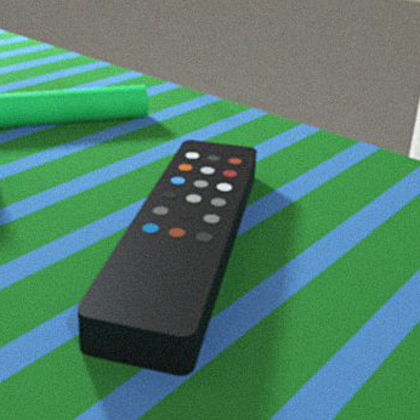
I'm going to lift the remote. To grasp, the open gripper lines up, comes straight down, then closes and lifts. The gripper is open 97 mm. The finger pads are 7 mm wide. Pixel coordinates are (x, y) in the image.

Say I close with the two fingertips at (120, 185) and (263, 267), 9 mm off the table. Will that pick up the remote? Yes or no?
No
